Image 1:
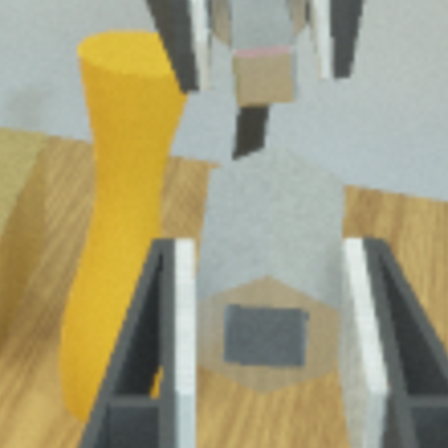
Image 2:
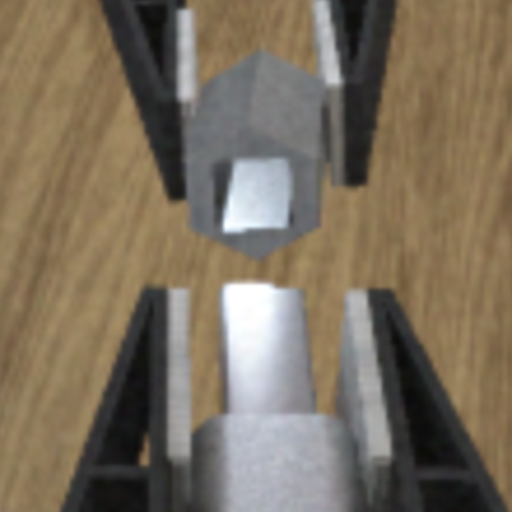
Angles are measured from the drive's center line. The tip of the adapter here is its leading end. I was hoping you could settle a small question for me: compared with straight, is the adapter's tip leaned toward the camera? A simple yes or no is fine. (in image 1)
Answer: Yes
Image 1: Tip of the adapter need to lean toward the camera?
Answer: No
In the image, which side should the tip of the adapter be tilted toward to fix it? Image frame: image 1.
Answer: Left
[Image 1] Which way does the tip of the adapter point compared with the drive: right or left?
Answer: Right
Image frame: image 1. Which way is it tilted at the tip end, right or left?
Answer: right
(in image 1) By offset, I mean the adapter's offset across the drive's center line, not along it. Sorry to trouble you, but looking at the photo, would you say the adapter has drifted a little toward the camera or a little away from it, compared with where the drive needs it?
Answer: away
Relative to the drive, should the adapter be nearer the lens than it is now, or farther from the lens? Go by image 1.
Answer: Nearer
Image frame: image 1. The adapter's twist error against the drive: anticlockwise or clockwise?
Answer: The twist error is clockwise.
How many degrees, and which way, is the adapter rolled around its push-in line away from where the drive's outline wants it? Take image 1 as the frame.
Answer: 6.0° clockwise.
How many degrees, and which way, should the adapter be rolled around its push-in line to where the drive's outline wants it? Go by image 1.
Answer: 6.0° counterclockwise.
